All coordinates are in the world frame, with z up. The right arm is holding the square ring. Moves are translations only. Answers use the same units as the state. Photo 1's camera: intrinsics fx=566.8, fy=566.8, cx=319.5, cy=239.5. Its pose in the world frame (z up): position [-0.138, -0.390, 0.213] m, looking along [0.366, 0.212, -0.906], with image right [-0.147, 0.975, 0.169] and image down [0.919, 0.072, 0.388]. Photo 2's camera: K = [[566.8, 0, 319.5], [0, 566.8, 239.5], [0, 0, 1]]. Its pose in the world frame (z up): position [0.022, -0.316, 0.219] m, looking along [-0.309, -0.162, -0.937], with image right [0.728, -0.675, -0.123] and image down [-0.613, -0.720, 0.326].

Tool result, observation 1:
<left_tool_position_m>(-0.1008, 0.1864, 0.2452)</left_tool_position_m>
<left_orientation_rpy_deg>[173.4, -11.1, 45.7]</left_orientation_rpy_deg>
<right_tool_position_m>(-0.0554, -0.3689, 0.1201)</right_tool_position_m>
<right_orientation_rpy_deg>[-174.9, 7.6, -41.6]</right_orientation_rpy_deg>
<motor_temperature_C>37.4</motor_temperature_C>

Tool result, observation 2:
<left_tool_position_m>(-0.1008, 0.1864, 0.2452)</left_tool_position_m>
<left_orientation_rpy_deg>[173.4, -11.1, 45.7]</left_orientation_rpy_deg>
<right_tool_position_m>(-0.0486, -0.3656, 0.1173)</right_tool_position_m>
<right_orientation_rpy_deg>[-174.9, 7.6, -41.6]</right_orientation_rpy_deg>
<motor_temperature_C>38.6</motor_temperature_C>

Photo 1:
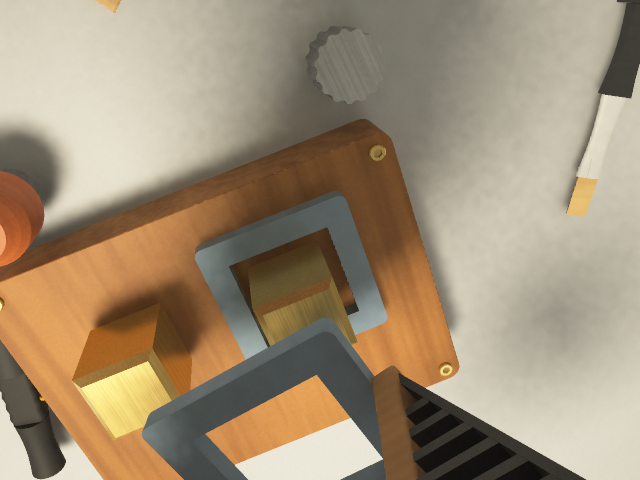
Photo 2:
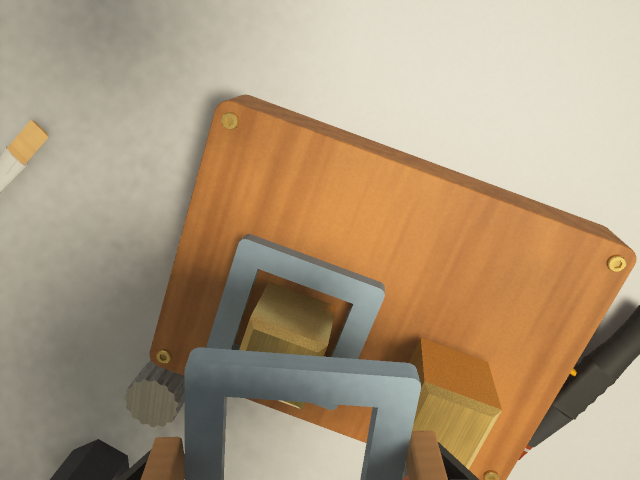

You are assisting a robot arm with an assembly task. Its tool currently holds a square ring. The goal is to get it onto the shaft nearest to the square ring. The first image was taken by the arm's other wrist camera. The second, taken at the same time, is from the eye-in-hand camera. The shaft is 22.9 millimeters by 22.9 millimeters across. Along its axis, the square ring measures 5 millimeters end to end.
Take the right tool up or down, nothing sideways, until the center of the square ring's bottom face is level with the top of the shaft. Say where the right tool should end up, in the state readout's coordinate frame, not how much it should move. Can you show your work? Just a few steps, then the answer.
Now at (-0.0486, -0.3656, 0.1173)
Move by (0.0000, 0.0000, -0.0320)
x: -0.0486 + 0.0000 = -0.0486
y: -0.3656 + 0.0000 = -0.3656
z: 0.1173 - 0.0320 = 0.0853
So: (-0.0486, -0.3656, 0.0853)

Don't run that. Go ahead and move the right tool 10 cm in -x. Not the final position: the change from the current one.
(-0.1000, 0.0000, 0.0000)
